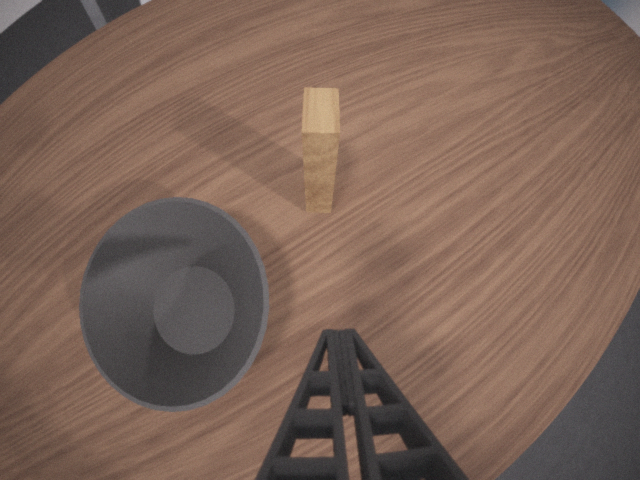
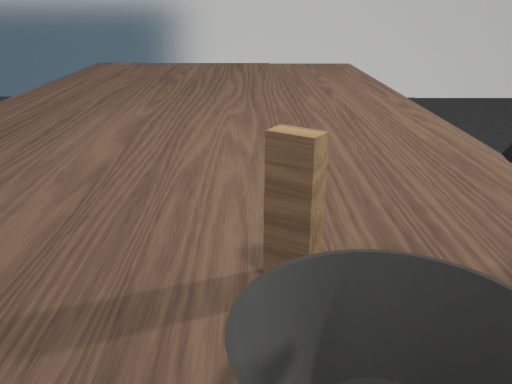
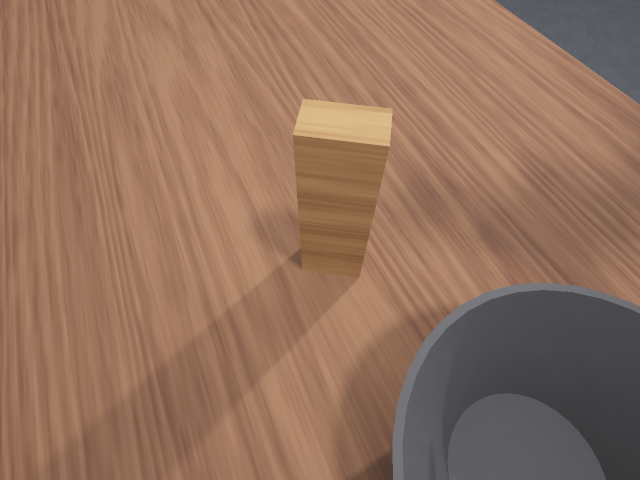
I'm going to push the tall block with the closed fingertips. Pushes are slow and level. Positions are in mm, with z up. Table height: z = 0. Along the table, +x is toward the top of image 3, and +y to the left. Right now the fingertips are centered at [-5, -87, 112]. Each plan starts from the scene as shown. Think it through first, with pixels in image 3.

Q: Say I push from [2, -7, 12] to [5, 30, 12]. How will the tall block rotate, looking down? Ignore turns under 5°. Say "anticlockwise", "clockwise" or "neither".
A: Center of mass: [337, 207]
Path: [404, 255] to [344, 250]
The line of the push goes through the center of mass.
That leaves almost no lever to turn it.
Answer: neither

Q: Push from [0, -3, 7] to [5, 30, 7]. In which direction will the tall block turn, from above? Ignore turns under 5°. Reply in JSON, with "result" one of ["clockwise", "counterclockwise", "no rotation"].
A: Center of mass: [337, 207]
Path: [397, 261] to [343, 254]
The line of the push goes through the center of mass.
That leaves almost no lever to turn it.
Answer: {"result": "no rotation"}

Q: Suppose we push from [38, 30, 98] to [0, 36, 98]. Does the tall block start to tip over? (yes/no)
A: Center of mass: [337, 207]
Path: [352, 94] to [341, 155]
The push is 98 mm up, and the edge of the base is 11 mm past the center of mass.
Tipping takes table friction over about 0.1, and most tables have more.
Answer: yes

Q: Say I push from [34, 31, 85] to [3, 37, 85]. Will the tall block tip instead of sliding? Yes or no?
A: Center of mass: [337, 207]
Path: [348, 124] to [337, 172]
The push is 85 mm up, and the edge of the base is 11 mm past the center of mass.
Tipping takes table friction over about 0.1, and most tables have more.
Answer: Yes
